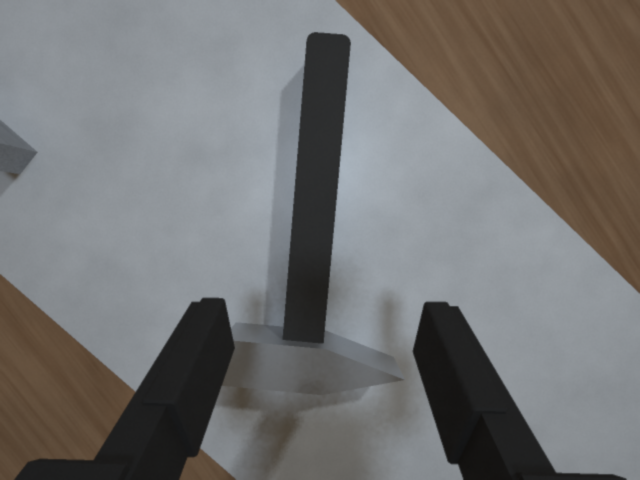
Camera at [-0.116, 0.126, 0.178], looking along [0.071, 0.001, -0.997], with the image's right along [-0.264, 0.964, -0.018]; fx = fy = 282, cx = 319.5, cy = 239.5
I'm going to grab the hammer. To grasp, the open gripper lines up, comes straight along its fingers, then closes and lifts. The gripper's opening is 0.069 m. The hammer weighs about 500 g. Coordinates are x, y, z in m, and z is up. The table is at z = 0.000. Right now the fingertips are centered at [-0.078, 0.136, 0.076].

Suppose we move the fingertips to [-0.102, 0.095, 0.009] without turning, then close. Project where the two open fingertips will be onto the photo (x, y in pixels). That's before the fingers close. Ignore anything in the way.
[210, 229] and [324, 230]

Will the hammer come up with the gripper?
No
